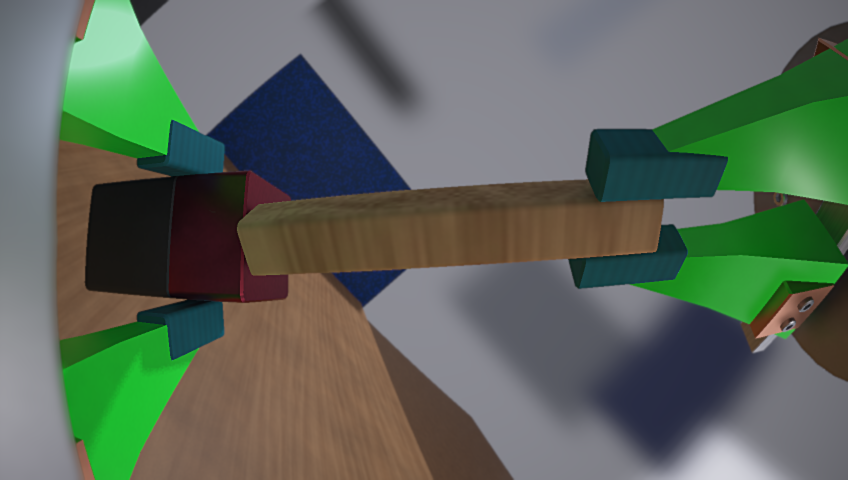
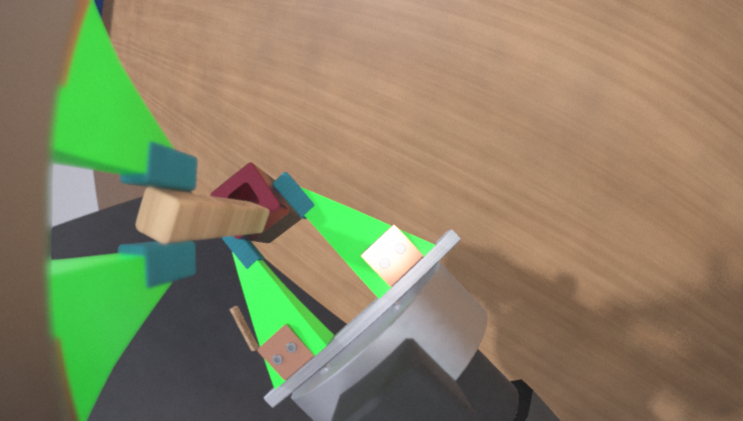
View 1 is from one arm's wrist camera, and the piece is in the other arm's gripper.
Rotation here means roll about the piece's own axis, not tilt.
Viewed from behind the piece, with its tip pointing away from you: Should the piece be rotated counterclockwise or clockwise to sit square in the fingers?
Counterclockwise

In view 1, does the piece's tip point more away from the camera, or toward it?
Away
